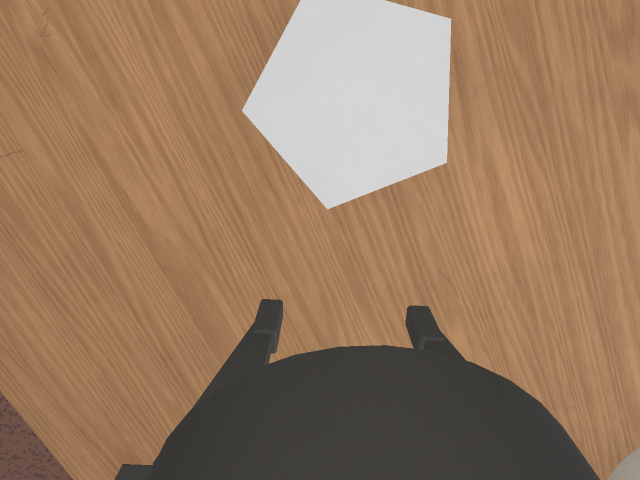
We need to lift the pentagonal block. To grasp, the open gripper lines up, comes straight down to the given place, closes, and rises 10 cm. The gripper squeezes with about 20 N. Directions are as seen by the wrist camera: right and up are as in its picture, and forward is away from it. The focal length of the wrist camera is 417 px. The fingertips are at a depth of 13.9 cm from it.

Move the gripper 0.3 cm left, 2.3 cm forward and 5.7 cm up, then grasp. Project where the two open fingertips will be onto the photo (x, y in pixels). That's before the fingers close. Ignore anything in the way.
[279, 153] and [385, 158]

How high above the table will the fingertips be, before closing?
1.8 cm

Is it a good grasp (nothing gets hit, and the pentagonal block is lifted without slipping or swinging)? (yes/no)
no

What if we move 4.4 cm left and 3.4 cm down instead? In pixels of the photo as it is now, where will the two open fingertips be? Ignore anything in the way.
[151, 412] and [274, 417]

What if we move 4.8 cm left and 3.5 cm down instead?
[137, 414] and [260, 419]

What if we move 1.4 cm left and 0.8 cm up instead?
[242, 285] and [365, 290]
